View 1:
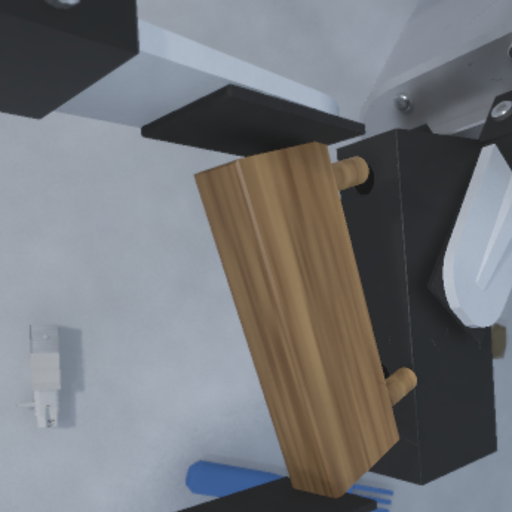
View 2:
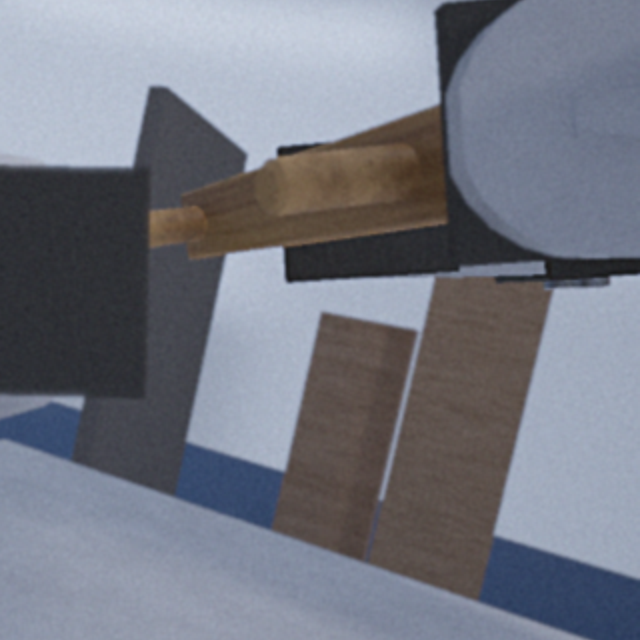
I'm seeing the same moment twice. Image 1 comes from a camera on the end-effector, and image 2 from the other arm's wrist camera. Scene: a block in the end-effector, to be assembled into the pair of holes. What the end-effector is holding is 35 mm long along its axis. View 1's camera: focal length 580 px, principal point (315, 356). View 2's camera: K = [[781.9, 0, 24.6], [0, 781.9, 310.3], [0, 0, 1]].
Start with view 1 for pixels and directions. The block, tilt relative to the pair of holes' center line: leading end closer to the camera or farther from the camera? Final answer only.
farther

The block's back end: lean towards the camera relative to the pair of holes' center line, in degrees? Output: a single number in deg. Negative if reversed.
9.1

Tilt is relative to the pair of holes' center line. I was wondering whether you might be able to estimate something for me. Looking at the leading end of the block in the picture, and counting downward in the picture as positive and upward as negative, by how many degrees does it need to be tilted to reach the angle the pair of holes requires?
+14.1°

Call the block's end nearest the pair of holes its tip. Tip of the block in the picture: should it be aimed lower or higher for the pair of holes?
lower

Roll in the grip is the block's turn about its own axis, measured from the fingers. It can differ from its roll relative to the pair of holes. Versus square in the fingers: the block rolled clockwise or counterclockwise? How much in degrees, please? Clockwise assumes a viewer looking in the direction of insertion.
counterclockwise, 1.9°

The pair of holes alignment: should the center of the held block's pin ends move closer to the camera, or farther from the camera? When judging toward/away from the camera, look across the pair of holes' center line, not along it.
farther

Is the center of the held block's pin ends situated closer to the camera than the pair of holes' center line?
yes
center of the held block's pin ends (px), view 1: (384, 279)
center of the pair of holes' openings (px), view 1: (370, 280)
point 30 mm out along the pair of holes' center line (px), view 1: (256, 292)
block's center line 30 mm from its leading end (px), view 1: (288, 335)
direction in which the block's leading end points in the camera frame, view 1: [0.60, -0.39, 0.69]
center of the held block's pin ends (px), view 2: (168, 216)
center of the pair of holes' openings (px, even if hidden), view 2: (114, 301)
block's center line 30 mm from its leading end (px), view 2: (399, 188)
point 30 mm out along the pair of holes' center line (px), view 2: (383, 307)
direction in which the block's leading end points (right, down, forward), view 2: [-0.97, 0.14, -0.21]
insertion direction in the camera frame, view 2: [-1.00, -0.02, 0.03]
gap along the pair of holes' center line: 6 mm
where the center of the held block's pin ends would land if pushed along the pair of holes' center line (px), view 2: (117, 215)
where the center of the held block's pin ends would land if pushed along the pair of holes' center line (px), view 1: (404, 277)
